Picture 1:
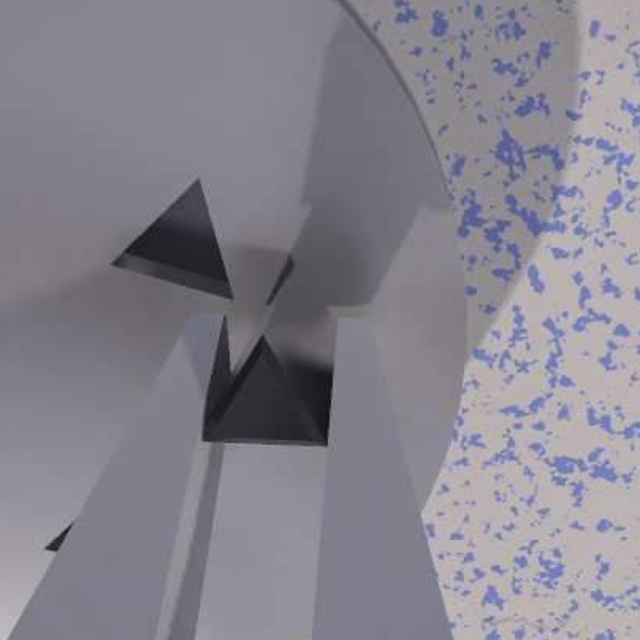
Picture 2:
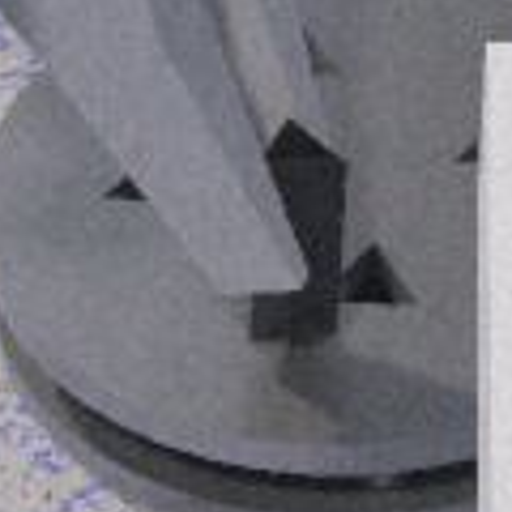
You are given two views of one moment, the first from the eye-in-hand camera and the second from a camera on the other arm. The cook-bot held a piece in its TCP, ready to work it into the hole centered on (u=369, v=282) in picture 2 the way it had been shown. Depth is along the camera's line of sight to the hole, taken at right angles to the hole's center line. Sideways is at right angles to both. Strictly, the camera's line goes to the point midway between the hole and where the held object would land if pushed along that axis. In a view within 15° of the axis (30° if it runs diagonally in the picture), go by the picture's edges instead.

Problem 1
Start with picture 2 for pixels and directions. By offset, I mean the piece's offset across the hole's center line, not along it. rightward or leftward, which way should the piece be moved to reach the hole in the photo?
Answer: rightward
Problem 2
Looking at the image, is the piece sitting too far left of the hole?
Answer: Yes
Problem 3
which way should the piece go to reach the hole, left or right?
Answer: right
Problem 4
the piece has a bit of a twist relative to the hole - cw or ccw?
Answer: ccw
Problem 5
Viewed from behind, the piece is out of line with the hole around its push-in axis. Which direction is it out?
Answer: Counterclockwise
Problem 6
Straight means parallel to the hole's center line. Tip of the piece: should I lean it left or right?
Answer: Right.
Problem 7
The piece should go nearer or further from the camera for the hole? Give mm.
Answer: Further, 10 mm.
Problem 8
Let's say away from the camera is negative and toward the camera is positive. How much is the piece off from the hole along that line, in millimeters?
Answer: +10 mm
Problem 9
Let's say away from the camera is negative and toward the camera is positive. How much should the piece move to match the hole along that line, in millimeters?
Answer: -10 mm
